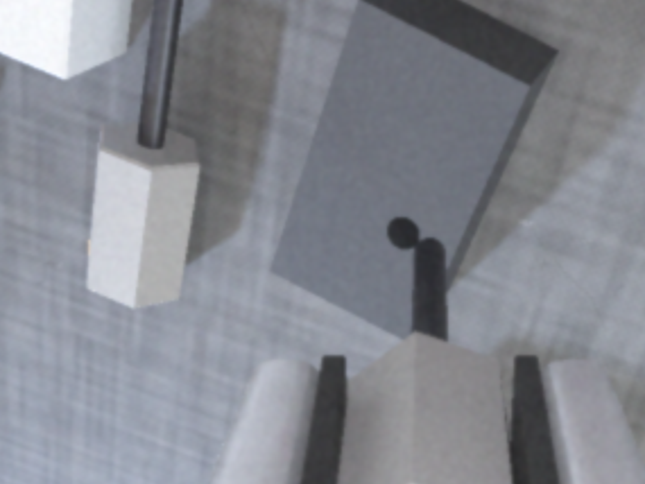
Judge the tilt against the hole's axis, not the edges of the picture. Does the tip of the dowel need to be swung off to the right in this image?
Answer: Yes.
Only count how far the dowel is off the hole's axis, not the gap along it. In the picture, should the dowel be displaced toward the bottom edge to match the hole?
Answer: Yes
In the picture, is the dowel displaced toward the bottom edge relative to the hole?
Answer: No
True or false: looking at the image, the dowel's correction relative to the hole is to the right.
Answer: False
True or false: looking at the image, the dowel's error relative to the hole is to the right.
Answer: True
